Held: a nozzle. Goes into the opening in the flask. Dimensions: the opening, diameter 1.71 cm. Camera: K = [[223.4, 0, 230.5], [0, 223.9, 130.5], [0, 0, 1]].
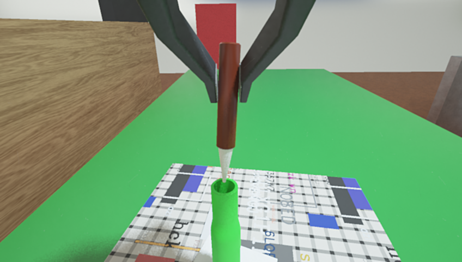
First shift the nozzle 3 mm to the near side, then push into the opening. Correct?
No. Swing the nozzle's top 4 degrees left and 10 degrees to the near side, pivoting on its lower end. Then make that move, and guide it straight in.

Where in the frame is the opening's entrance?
[224, 186]

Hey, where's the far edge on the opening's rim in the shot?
[224, 179]

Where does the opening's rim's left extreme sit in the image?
[213, 186]

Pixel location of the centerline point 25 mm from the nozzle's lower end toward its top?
[225, 152]

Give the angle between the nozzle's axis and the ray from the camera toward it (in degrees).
62 degrees

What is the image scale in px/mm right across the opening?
1.3

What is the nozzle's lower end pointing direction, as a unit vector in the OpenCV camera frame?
[-0.05, 0.96, 0.26]

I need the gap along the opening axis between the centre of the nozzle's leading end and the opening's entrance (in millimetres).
2 mm

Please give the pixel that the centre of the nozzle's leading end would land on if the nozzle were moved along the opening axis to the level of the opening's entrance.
[224, 183]

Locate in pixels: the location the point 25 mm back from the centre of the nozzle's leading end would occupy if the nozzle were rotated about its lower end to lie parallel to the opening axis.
[223, 154]

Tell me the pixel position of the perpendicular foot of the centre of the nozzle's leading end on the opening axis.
[224, 184]
